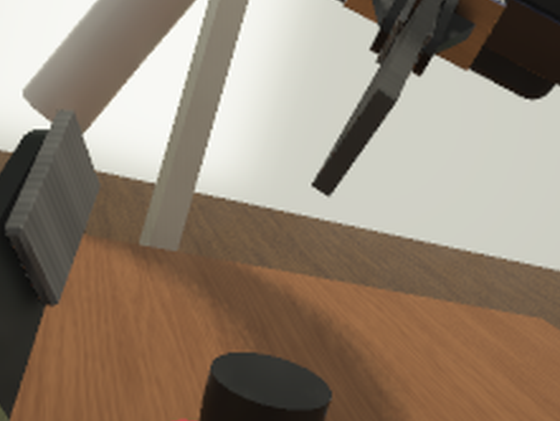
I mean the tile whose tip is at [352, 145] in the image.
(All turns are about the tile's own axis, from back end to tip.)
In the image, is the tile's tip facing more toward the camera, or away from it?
toward
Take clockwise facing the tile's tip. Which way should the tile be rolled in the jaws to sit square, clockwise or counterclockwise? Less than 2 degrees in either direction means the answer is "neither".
counterclockwise
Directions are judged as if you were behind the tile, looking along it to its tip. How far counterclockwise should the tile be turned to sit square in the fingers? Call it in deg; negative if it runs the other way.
-6
